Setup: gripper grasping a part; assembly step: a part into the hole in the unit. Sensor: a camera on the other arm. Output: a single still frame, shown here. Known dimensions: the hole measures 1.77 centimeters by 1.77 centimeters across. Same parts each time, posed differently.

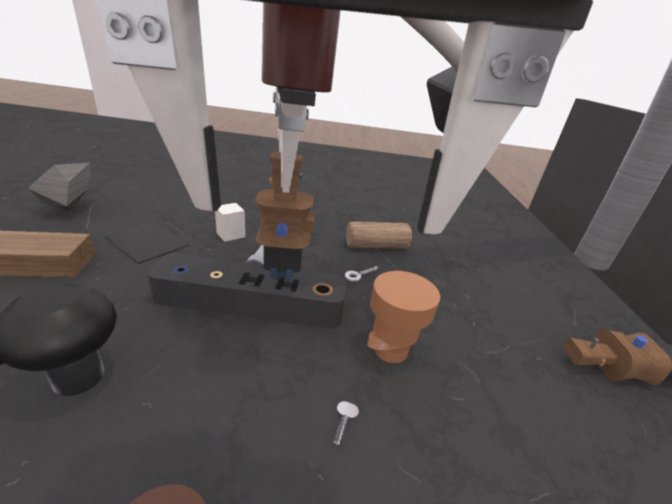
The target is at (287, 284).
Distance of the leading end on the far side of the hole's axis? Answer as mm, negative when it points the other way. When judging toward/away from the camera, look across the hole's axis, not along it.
-2.4
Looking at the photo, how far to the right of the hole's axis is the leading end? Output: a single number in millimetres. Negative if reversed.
-4.5
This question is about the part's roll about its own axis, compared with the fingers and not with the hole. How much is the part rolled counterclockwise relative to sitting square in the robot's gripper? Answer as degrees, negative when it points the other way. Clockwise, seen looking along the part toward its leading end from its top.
-9
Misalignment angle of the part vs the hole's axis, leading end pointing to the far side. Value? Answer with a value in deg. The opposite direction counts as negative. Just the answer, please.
1

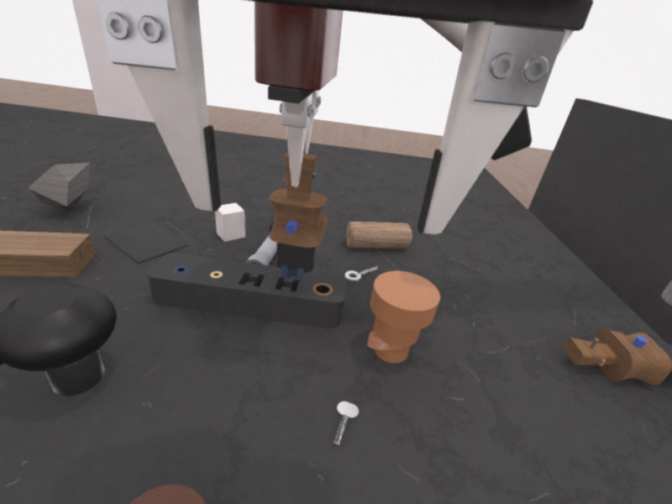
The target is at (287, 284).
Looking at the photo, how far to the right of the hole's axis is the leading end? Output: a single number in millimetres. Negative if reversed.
5.6
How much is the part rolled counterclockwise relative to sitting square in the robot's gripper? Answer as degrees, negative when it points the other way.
-5
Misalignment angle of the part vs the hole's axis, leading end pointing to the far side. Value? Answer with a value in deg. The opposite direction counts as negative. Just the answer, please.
-1

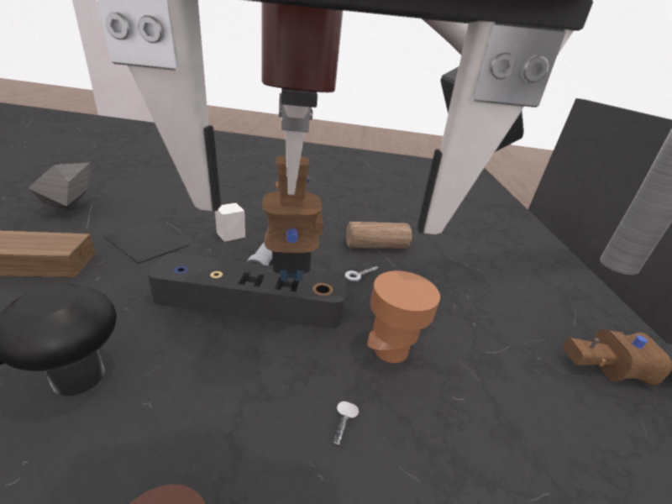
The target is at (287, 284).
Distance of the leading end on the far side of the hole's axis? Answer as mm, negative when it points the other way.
-4.8
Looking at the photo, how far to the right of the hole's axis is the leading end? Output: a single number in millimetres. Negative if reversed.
3.1
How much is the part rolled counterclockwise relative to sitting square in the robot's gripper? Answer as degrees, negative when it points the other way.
-1
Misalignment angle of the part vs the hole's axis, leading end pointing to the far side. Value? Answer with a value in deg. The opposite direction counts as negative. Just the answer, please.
7

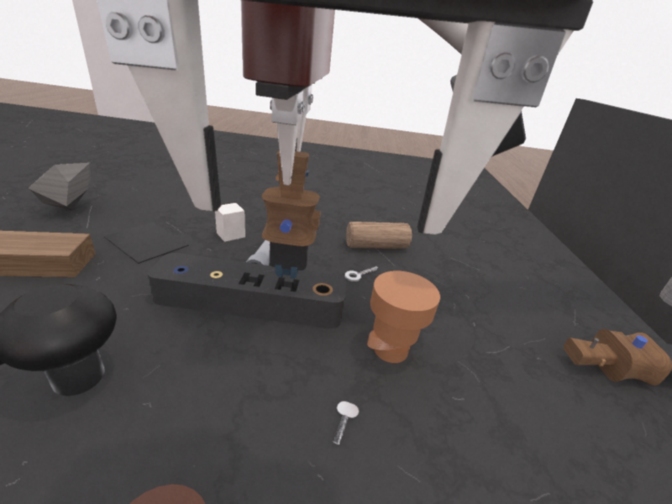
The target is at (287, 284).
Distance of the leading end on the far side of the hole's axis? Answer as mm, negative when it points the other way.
0.0
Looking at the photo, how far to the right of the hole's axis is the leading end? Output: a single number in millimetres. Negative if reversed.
0.0
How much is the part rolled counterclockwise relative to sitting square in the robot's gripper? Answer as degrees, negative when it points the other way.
0
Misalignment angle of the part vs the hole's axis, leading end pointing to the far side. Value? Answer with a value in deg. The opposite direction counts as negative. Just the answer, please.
0

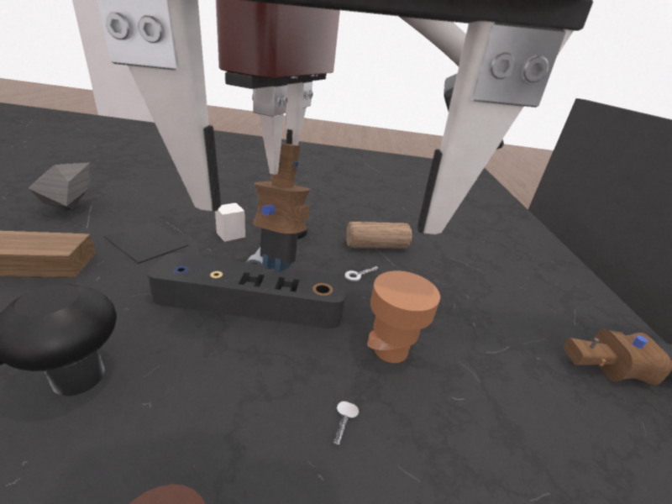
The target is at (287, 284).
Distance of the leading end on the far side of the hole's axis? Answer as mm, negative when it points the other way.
3.9
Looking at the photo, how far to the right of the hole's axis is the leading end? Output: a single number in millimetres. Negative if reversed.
-8.8
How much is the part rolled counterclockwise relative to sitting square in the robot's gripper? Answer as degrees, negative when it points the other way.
-10
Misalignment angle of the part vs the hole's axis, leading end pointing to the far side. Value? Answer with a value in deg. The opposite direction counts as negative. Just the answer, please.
-12

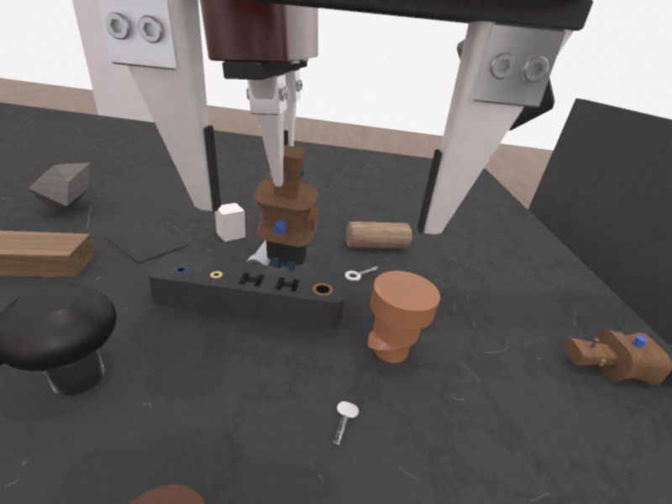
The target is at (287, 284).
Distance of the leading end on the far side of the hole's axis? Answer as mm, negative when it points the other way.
-3.9
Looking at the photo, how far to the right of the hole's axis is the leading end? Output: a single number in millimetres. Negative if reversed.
-1.4
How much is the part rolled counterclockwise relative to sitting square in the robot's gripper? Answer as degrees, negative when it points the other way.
-4
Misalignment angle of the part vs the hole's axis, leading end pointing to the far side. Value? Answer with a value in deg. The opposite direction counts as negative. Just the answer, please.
14

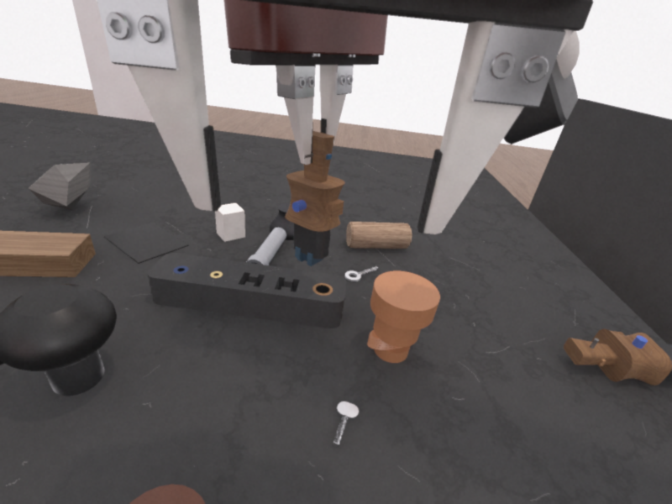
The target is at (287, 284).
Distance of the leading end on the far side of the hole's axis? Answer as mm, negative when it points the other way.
0.2
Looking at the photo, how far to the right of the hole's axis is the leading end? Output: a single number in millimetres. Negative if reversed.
17.2
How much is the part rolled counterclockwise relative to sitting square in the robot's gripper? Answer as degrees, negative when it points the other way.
0
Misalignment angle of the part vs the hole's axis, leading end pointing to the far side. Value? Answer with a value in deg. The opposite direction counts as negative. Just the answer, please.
-2
